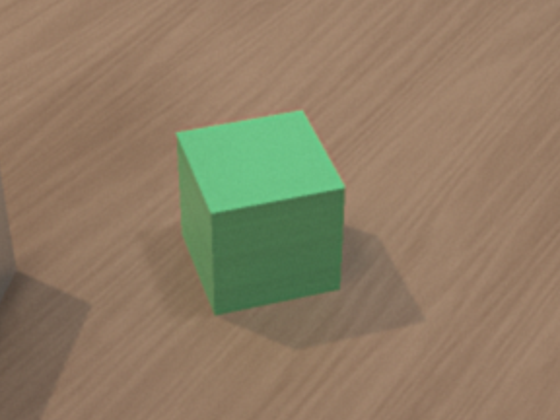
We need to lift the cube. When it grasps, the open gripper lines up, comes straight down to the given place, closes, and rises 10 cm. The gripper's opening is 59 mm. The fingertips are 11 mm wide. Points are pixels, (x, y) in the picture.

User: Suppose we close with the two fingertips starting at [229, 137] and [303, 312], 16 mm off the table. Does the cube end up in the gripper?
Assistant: Yes
